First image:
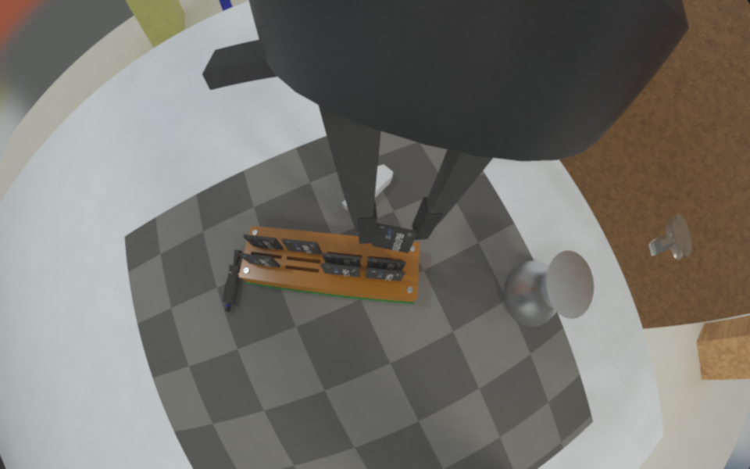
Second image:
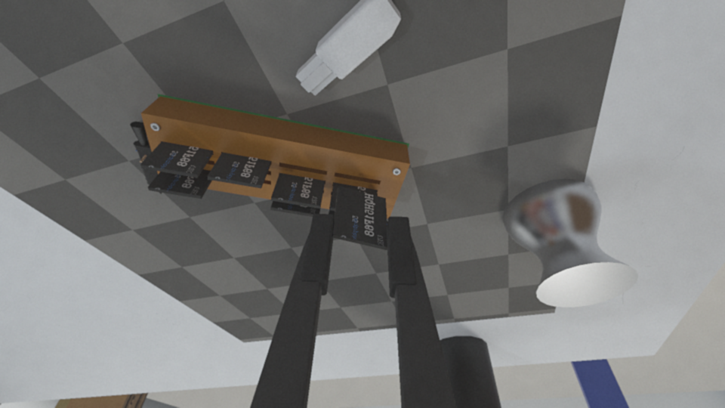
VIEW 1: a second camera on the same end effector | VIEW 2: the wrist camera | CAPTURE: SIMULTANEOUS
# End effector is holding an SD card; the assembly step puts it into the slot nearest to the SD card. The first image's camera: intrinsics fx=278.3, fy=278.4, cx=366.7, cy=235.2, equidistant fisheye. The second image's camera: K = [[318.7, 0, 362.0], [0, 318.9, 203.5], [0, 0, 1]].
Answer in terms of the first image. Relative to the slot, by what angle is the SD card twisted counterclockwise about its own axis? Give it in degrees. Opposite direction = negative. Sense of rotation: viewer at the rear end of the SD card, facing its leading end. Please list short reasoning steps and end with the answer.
Across its leading end, its midline runs from [372, 244] to [408, 252]
Matched to the slot, that would run from [371, 246] to [408, 250]
So it's rolled about 6° clockwise
=> -6
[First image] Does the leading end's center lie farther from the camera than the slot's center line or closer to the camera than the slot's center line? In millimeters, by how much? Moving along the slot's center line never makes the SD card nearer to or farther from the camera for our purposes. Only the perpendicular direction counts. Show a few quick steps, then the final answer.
The first image: leading end at [390, 248], slot at [385, 259]
The second image: leading end at [361, 193], slot at [357, 178]
Let g be the gap along the axis, d the offset away from the first image's camera, and s the offset to the right in the first image
s ≈ 1.3 mm
In the first image it looks 7.7 mm out along the axis: 0.29 g + 0.96 d - 0.01 s = 7.7
In the second image it looks 7.0 mm out along the axis: 0.62 g - 0.74 d + 0.27 s = 7.0
Solving: g = 14.9 mm, d = 3.5 mm
=> 3.5 mm farther
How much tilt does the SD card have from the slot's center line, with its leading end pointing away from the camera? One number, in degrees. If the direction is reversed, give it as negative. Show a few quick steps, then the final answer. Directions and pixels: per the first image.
Leading end at [390, 248]
30 mm back along its center line: [395, 229]
If it were straight, that would be at [395, 230]
The difference has a component of 1.3 px farther from the camera
At about 1.68 px/mm, that's 1.3 / 1.68 = 0.8 mm
Its rear end leans asin(0.8 / 30) = 2° that way, so its leading end points closer to the camera
=> -2
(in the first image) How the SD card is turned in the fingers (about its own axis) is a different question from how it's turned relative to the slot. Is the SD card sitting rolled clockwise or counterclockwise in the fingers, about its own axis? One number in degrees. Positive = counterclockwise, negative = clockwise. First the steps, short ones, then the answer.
Across its leading end, its midline runs from [372, 244] to [408, 252]
Square in the fingers, that would run from [371, 249] to [408, 247]
So it's rolled about 16° clockwise
=> -16
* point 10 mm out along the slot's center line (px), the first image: [386, 255]
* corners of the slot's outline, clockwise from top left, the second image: [334, 172], [380, 180], [379, 184], [334, 176]
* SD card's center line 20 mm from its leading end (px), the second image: [361, 222]
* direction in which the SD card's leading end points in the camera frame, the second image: [0.02, -0.66, 0.75]
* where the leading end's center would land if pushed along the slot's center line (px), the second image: [362, 174]
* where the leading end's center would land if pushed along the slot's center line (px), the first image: [388, 255]
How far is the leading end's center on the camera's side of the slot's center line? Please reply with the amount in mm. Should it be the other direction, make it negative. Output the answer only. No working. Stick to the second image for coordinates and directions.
+2.8
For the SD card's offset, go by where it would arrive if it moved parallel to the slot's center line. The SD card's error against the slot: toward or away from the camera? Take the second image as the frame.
Toward
